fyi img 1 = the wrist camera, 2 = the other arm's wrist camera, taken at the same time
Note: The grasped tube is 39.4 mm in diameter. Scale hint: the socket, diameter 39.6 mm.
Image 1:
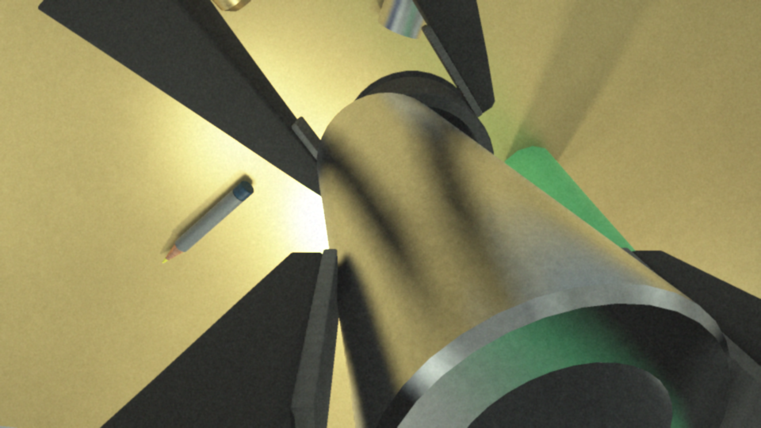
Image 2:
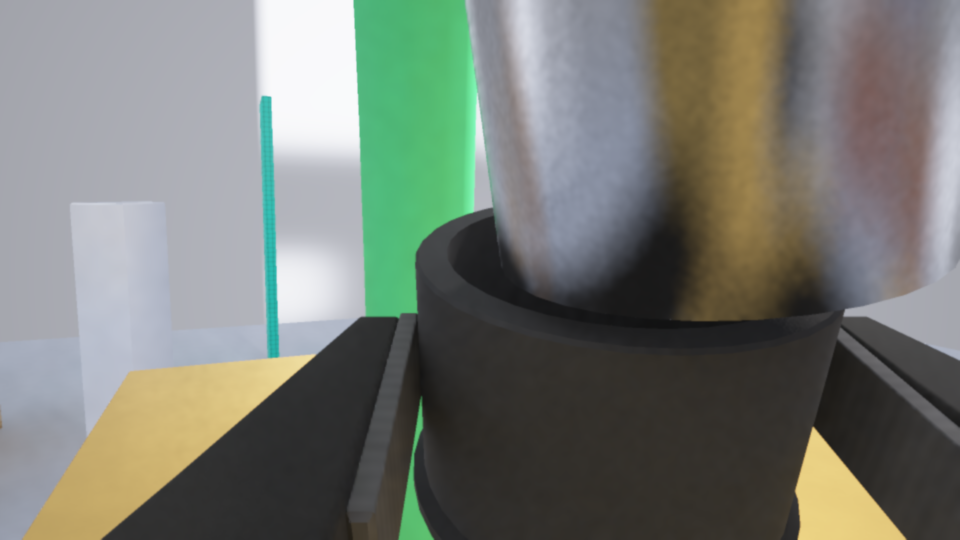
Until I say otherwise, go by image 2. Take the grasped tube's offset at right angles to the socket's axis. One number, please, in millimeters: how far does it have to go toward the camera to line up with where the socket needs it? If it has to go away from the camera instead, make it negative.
-7.3 mm
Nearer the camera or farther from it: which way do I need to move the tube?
Farther from it.
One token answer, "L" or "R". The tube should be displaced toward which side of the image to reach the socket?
L
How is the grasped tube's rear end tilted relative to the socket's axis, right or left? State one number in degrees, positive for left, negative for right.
+9
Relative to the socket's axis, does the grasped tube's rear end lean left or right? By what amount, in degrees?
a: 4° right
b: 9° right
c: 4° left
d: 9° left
d
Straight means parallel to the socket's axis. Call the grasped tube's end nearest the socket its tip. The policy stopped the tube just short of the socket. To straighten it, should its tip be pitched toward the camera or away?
Its tip should be pitched away from the camera.
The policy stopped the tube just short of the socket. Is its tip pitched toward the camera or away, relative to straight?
Its tip is pitched toward the camera.
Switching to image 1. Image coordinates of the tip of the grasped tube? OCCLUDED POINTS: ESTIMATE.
[384, 161]
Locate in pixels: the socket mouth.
[417, 171]
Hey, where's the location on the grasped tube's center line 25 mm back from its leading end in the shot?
[404, 194]
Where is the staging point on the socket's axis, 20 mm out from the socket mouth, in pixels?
[424, 197]
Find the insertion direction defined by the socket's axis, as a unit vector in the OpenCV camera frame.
[-0.02, -0.44, 0.90]
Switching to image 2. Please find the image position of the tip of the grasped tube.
[699, 238]
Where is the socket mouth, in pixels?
[615, 249]
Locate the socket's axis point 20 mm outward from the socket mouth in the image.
[632, 68]
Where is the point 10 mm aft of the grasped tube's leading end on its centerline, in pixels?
[696, 135]
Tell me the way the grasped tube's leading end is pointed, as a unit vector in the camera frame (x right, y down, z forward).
[0.14, 0.94, 0.30]
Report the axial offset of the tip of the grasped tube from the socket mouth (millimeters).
4.6 mm
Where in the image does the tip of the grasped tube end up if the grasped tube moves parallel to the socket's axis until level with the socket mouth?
[692, 281]
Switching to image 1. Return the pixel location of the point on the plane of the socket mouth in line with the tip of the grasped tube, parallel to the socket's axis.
[384, 156]
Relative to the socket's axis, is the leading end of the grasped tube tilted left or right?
left
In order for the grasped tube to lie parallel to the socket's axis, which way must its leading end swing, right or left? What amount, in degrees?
right, 9°
